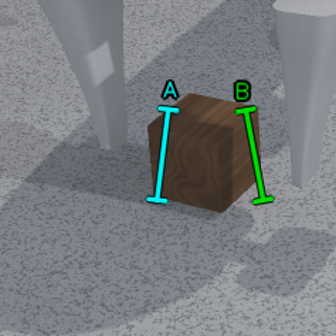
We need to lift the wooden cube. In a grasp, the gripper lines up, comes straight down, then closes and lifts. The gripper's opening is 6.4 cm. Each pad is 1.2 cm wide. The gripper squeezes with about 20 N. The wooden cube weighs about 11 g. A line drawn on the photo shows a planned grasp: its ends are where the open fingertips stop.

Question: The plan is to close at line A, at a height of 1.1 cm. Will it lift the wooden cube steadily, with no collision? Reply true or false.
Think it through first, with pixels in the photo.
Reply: Open fingertips: (157, 200) and (168, 109)
Way in: clear.
The fingers overlap it by 1.6 cm from their tips.
They meet a corner or a slope.
That's too steep for friction to hold.
Answer: false
